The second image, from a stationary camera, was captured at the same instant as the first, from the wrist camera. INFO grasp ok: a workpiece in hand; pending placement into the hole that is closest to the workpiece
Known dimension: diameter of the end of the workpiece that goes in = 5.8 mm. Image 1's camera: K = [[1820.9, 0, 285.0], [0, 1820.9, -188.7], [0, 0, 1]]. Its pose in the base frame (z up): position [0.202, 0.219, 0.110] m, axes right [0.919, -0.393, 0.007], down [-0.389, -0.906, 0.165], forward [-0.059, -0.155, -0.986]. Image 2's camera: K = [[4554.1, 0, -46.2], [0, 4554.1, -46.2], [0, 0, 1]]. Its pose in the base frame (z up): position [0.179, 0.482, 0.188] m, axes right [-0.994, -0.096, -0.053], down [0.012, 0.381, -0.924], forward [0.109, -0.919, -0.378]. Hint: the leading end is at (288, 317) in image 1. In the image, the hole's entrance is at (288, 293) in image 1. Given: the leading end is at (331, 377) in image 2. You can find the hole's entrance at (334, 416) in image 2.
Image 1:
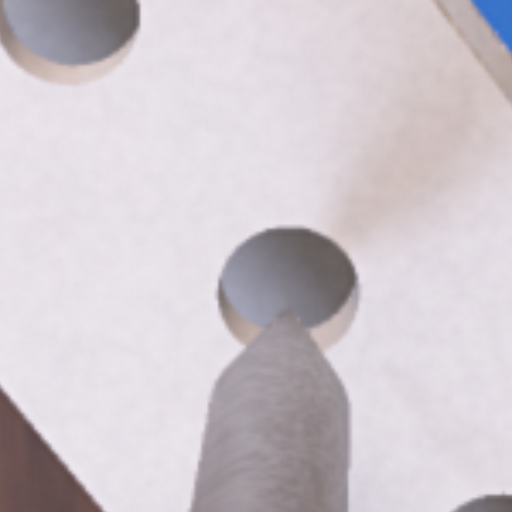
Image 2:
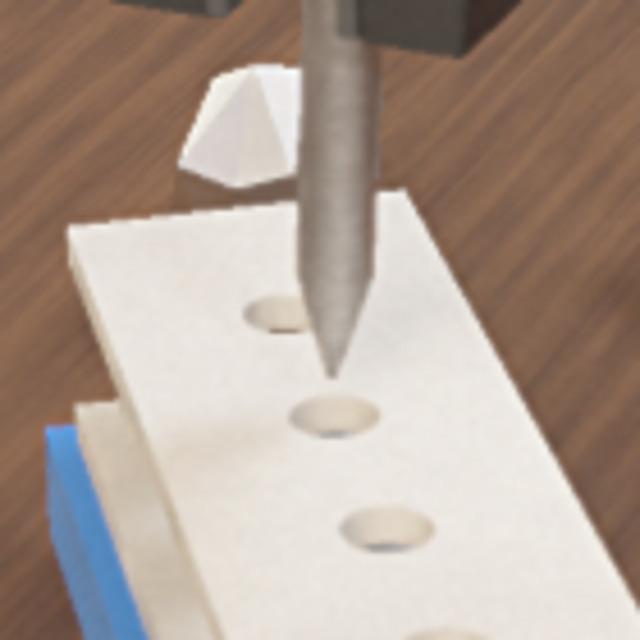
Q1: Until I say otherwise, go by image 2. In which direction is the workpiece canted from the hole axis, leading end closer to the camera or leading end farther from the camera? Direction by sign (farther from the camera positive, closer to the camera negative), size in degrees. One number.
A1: 1.2
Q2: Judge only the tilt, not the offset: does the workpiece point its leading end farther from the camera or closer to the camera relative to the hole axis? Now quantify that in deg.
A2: farther, 1.2 deg
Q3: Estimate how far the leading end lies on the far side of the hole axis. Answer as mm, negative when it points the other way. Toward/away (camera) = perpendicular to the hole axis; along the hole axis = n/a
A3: -0.4
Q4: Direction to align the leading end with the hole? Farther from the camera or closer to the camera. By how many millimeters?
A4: farther, 0.4 mm
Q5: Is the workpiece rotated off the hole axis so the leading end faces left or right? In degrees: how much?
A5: left, 2.8 deg
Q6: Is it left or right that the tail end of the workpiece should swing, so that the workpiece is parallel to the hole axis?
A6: left
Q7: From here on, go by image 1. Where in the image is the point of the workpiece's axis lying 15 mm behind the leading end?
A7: (271, 494)
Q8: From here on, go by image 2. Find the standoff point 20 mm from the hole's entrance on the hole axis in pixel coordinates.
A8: (328, 169)
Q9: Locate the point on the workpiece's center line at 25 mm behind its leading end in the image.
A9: (341, 66)
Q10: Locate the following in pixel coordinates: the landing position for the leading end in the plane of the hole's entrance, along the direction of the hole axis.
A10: (332, 418)
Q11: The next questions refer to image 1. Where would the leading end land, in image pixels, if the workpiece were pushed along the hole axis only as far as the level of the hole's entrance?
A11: (288, 286)
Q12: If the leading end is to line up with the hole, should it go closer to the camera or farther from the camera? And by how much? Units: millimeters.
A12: farther, 0.4 mm
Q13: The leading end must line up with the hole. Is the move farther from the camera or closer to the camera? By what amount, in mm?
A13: farther, 0.4 mm
